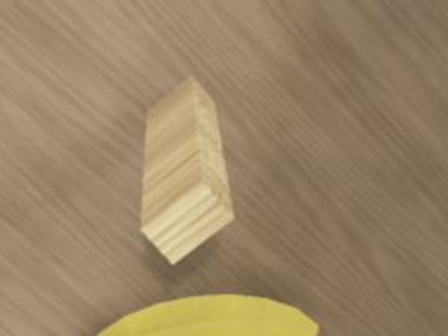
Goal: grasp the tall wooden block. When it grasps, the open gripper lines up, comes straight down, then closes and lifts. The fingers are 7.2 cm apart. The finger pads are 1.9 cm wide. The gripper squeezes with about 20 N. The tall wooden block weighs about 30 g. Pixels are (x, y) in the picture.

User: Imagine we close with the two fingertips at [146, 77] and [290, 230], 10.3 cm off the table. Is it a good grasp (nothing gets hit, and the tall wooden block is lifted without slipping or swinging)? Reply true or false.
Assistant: true
